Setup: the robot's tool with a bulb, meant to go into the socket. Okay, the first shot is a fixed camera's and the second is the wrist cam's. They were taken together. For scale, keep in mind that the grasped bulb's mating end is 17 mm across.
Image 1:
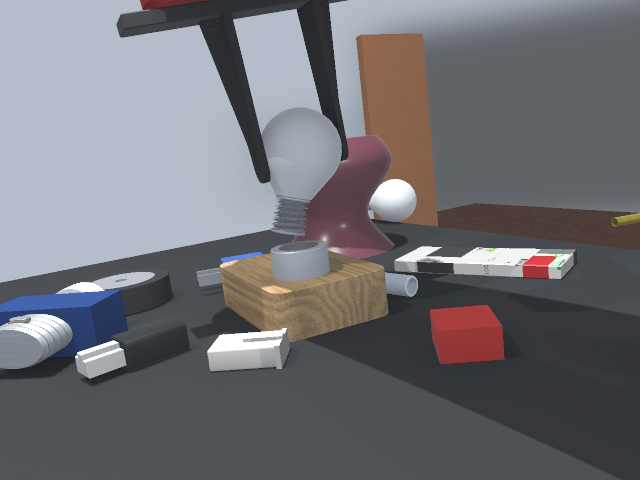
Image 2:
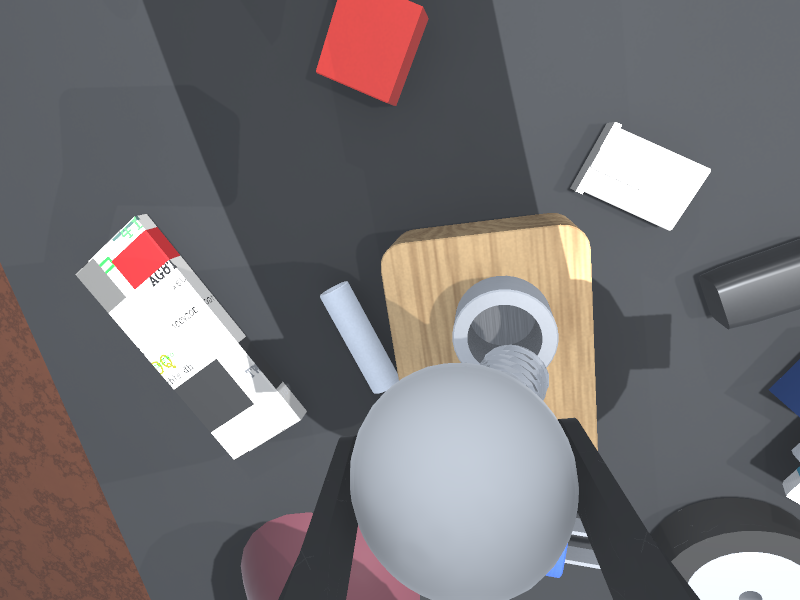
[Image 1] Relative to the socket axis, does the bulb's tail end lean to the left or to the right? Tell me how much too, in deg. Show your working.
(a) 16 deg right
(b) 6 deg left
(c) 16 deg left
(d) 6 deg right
Leading end at (287, 233)
50 mm back along its center line: (304, 126)
If it were straight, that would be at (273, 125)
The difference has a component of 29.9 px to the right
At about 2.19 px/mm, that's 29.9 / 2.19 = 13.7 mm
Its tail end leans asin(13.7 / 50) = 16° that way, so its leading end points to the left
Answer: a

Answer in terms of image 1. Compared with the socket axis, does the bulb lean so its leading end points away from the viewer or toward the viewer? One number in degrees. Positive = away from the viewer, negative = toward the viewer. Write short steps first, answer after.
If it were straight, the bulb would be seen about 81° from end-on
It's seen about 86° from end-on
Its tail end leans 86 - 81 = 5° away from the viewer, so its leading end points toward the viewer
Answer: -5

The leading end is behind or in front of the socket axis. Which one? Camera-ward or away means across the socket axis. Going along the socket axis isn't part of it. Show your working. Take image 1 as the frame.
Image 1: leading end at (287, 233), socket at (298, 246)
Image 2: leading end at (514, 374), socket at (504, 339)
Let g be the gap along the axis, d the offset away from image 1's camera, and s the offset to the right in image 1
s ≈ -4.3 mm
In image 1 it looks 6.6 mm out along the axis: 0.98 g + 0.18 d = 6.6
In image 2 it looks 8.8 mm out along the axis: 0.4 g + 0.85 d - 0.35 s = 8.8
Solving: g = 5.6 mm, d = 5.9 mm
Answer: Behind
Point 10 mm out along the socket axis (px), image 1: (295, 224)
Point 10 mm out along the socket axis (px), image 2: (505, 356)
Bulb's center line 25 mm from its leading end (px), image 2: (484, 430)
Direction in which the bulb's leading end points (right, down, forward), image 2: [0.46, -0.29, 0.84]
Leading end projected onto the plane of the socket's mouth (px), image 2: (513, 364)
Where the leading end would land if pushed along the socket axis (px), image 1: (289, 245)

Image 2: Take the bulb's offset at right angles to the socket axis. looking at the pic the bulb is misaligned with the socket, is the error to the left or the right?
to the right

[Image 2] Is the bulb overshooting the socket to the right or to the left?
right
